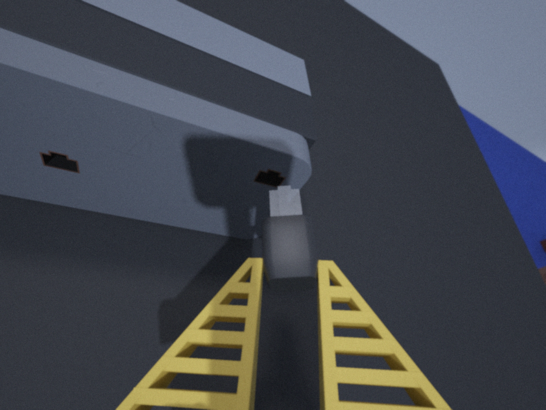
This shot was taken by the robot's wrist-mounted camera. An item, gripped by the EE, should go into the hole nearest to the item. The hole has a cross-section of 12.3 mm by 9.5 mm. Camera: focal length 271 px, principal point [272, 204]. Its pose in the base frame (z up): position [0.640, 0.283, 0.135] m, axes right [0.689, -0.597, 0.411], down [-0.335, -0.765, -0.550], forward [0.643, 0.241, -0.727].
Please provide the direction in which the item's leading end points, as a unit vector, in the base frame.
[0.63, 0.78, -0.03]

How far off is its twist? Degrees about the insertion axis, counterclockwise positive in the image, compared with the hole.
+27

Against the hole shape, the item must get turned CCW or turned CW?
CW

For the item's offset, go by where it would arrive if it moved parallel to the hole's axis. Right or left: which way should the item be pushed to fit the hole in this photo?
It should be pushed to the left.

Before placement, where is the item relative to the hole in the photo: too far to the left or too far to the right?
It's too far to the right.

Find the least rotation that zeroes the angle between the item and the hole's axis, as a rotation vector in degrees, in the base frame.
[1, -1, 0]

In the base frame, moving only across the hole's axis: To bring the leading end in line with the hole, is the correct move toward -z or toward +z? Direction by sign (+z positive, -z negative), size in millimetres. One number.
-13.6

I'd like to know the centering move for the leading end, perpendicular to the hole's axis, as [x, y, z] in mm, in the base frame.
[0.1, -0.1, -13.6]

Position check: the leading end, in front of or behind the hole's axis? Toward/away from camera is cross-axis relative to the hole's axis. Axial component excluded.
in front

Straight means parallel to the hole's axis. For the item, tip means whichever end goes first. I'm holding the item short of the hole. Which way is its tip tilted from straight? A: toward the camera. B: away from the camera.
B
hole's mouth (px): [269, 179]
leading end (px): [284, 194]
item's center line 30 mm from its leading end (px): [290, 263]
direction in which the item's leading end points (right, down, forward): [-0.04, -0.79, 0.61]
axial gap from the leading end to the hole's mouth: 19.4 mm
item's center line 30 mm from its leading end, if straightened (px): [289, 264]
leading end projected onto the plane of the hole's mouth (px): [281, 160]
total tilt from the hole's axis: 2°
